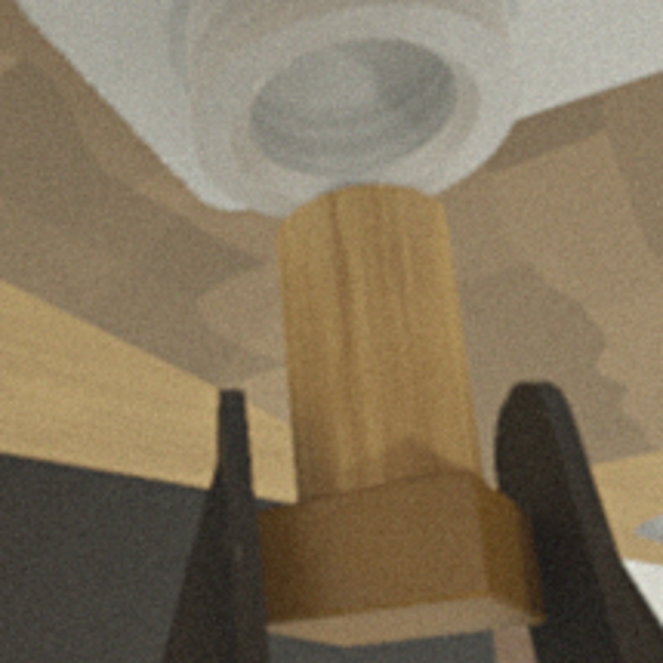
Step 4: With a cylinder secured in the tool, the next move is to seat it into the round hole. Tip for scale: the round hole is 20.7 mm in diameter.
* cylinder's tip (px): [360, 234]
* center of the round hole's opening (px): [353, 130]
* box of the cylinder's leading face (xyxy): [276, 183, 446, 277]
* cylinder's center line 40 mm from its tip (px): [396, 560]
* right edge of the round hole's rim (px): [459, 110]
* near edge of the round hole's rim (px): [344, 58]
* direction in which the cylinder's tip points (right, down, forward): [-0.05, -0.95, 0.32]

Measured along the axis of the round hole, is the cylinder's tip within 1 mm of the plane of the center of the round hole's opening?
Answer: yes
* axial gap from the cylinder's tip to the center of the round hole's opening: 0.4 mm
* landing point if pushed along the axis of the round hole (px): [360, 232]
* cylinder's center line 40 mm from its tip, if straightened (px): [402, 561]
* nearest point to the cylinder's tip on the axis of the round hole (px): [354, 133]

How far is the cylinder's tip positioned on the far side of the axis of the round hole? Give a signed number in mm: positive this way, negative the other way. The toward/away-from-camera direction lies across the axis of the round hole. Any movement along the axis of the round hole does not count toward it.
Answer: 19.4

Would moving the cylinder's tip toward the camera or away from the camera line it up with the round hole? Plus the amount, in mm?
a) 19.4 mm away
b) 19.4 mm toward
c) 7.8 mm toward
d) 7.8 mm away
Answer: b

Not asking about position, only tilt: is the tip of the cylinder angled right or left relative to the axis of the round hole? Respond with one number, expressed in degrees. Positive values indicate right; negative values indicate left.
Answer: 1

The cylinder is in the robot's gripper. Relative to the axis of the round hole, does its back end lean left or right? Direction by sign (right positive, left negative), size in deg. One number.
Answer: -1

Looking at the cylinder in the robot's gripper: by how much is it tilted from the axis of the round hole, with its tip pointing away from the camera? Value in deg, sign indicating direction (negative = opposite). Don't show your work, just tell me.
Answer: 1
